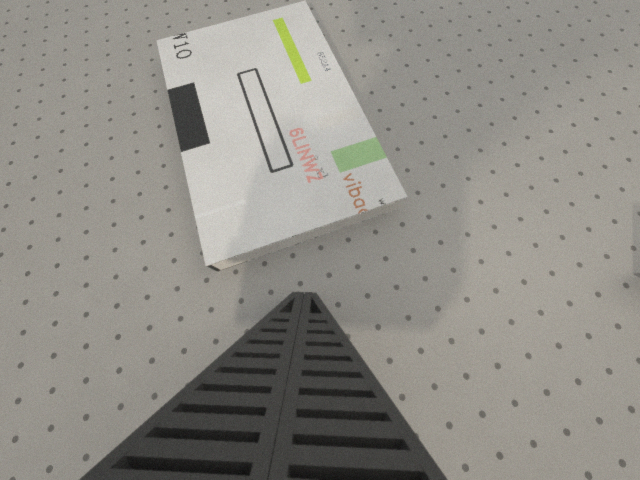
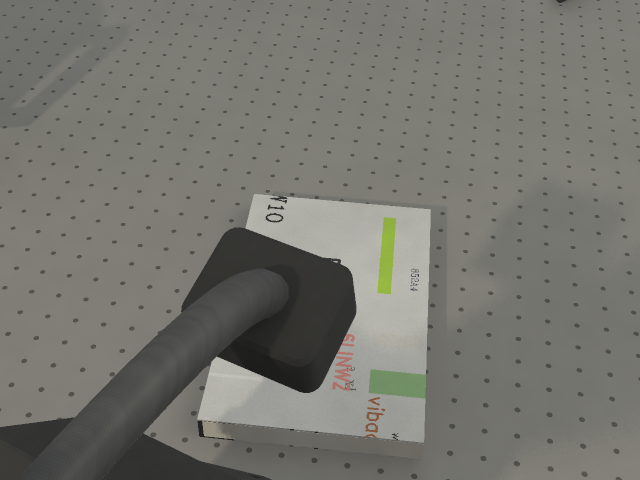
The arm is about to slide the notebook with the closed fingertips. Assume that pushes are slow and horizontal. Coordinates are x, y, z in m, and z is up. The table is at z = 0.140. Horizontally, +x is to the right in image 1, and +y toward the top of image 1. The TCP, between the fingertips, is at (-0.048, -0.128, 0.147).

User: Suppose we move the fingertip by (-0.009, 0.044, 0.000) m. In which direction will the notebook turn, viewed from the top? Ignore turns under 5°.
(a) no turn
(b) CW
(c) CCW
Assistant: a

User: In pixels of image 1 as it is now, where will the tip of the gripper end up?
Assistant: (287, 208)

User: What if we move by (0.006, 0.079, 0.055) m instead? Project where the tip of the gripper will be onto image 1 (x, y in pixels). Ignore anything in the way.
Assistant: (314, 35)

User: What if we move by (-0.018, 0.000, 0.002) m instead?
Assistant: (260, 303)

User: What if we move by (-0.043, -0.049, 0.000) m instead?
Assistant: (186, 438)

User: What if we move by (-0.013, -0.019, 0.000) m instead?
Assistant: (271, 351)
